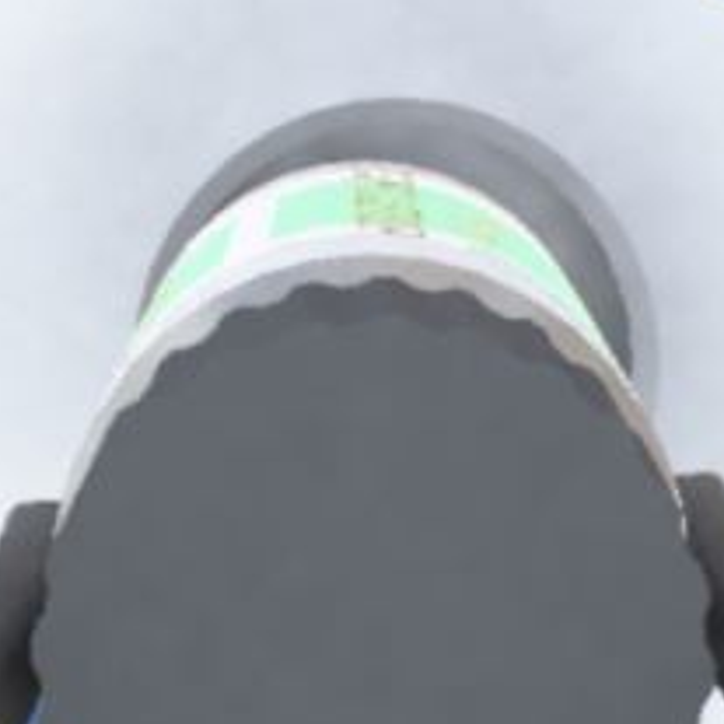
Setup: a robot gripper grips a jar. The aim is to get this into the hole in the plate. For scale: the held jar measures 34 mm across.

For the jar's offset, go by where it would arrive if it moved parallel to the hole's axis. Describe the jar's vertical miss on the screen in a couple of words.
Too far down
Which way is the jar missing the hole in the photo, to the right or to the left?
It's missing it to the left.
